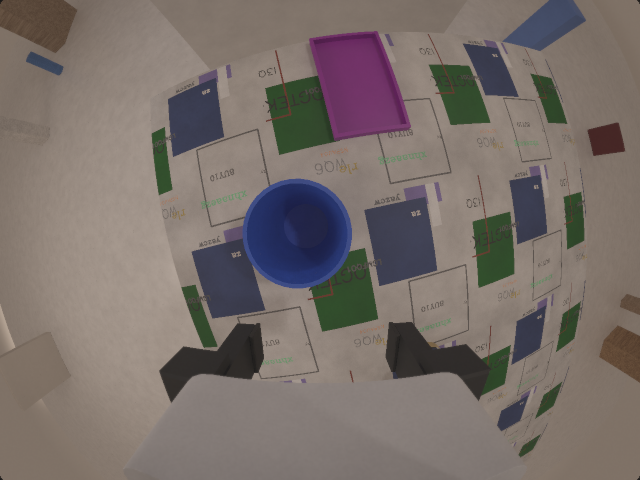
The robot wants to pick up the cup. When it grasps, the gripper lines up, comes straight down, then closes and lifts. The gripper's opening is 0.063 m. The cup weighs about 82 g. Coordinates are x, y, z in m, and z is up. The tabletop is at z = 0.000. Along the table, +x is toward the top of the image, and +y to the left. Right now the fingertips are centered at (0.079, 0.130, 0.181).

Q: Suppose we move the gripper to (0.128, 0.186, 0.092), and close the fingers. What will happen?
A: It's held firmly, and lifts cleanly.
